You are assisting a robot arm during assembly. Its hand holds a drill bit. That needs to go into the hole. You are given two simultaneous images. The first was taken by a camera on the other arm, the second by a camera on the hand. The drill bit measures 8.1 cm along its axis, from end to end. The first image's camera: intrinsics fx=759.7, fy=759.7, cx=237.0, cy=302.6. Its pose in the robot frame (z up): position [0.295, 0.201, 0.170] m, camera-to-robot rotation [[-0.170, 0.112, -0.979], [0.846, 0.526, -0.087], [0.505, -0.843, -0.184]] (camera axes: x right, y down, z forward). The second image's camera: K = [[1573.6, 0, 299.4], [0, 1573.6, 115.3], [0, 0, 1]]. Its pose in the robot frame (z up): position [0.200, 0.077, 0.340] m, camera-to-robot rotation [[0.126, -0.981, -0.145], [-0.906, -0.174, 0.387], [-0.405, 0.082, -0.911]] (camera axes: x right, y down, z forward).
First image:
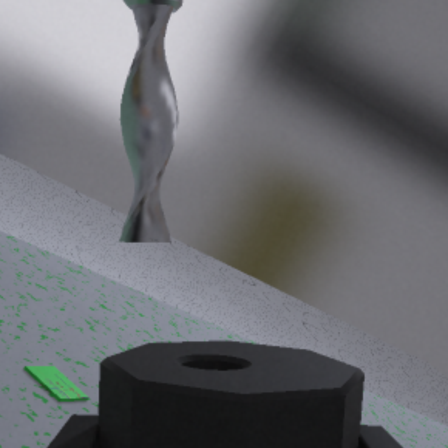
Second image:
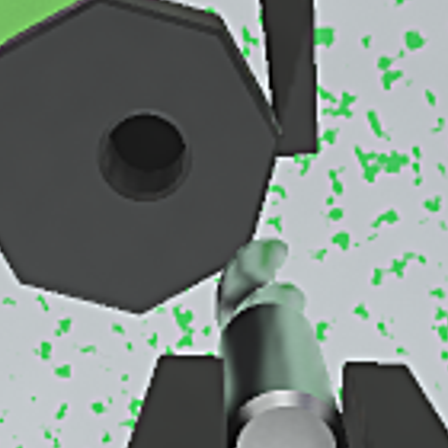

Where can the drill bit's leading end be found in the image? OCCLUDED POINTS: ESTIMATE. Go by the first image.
(145, 241)
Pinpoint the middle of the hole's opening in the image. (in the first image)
(213, 362)
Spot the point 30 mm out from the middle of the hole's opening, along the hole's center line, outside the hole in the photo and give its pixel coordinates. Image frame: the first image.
(222, 201)
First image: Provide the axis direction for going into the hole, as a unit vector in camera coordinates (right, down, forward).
[-0.06, 0.99, 0.12]
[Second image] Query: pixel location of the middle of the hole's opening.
(145, 155)
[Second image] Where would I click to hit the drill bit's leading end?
(254, 267)
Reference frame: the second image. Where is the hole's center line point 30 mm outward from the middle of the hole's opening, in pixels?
(136, 195)
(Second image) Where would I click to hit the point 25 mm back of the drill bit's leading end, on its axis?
(261, 309)
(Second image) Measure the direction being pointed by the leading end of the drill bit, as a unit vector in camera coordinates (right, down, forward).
[-0.06, -0.11, 0.99]
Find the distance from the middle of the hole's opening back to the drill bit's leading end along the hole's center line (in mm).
21.2
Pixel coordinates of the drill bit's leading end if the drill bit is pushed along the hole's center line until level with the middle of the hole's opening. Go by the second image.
(249, 233)
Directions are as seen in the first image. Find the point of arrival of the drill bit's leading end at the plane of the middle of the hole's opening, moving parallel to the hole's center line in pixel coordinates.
(141, 345)
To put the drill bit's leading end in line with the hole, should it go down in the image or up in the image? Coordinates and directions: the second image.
Up
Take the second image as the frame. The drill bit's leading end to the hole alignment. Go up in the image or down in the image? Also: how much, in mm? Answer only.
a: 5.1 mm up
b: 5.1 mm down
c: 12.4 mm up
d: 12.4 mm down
c
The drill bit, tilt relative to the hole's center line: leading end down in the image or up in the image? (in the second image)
Down
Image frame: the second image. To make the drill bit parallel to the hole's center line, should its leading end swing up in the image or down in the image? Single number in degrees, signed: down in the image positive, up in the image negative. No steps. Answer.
-2
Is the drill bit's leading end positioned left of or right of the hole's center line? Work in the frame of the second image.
Right
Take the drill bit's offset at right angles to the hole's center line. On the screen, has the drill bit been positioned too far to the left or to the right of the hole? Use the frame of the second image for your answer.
It has been positioned too far to the right.
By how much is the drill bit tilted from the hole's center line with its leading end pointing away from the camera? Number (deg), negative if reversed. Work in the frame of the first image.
2
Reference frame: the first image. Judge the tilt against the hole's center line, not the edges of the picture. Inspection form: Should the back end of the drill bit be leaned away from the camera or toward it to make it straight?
The back end should be leaned 2° away from the camera.
